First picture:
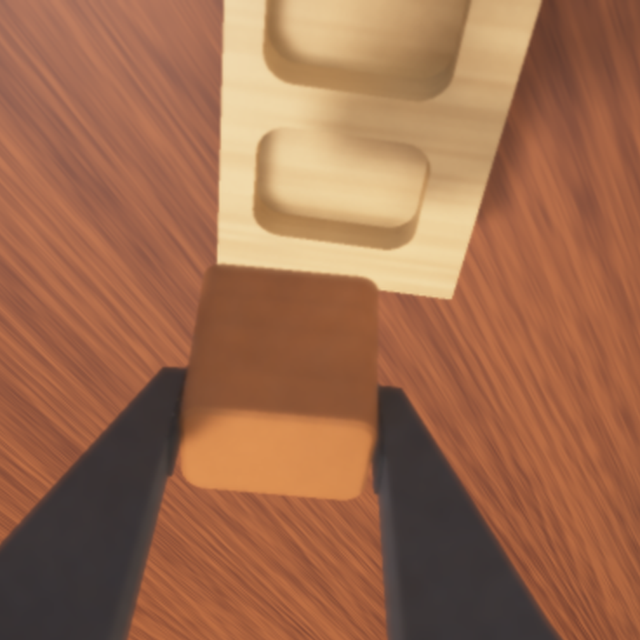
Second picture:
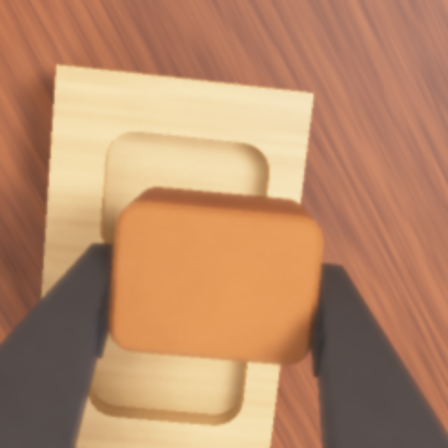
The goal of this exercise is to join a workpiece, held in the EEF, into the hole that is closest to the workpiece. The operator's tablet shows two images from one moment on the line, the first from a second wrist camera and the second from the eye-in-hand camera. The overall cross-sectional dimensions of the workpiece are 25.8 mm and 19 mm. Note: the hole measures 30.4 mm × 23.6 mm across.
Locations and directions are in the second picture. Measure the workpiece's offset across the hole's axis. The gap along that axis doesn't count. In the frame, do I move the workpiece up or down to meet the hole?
up
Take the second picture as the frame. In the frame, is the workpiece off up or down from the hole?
down
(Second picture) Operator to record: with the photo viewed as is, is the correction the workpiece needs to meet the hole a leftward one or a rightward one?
Leftward
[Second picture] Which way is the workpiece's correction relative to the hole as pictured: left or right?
Left
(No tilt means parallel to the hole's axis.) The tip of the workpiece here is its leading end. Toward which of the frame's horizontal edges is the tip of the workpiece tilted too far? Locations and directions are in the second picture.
Toward the bottom edge
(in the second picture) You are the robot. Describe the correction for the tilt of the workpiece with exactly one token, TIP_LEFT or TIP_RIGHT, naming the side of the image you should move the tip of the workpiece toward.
TIP_LEFT
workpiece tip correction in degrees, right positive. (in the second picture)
-2
